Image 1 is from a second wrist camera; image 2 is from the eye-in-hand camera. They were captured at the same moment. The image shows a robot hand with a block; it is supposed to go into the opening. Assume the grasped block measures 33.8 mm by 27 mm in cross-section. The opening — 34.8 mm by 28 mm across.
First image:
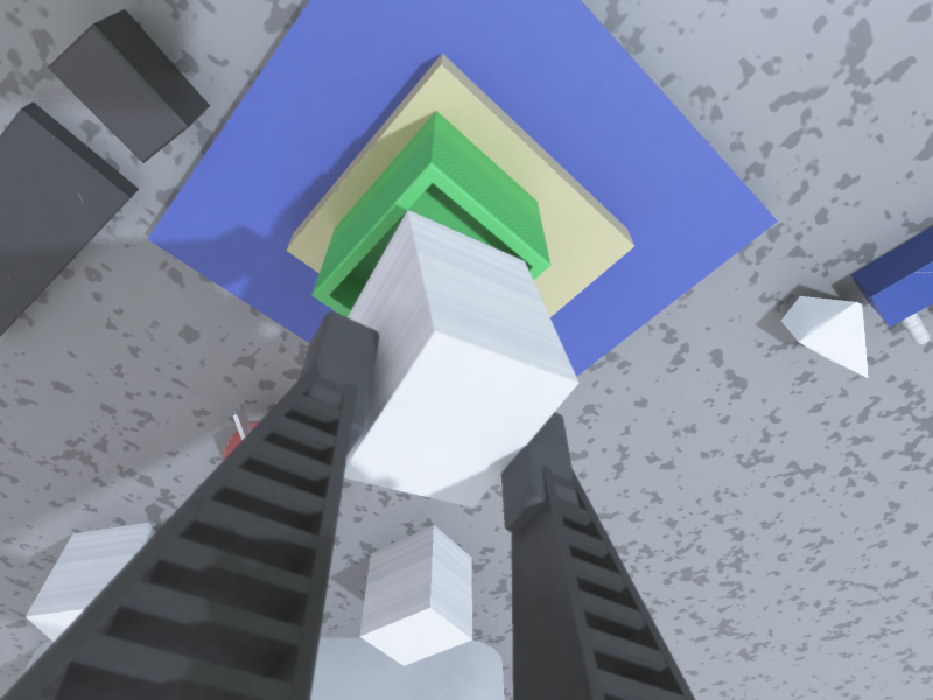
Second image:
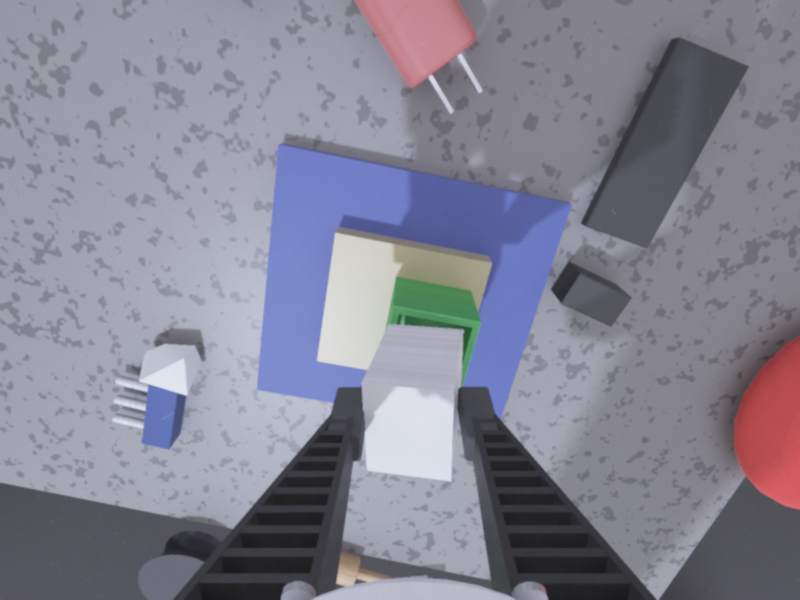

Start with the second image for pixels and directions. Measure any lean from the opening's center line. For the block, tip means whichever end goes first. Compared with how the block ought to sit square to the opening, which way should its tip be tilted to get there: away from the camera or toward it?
Away from the camera
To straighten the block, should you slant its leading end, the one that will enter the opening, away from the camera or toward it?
away
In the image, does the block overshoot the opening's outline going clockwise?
No.
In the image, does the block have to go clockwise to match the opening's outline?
Yes.
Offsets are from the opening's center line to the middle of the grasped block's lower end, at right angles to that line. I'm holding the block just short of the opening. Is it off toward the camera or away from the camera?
It's off toward the camera.
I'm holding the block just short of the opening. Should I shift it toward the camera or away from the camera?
I should shift it away from the camera.
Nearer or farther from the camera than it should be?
nearer
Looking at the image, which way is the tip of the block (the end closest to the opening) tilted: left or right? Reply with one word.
right
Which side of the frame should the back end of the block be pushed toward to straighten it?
Right
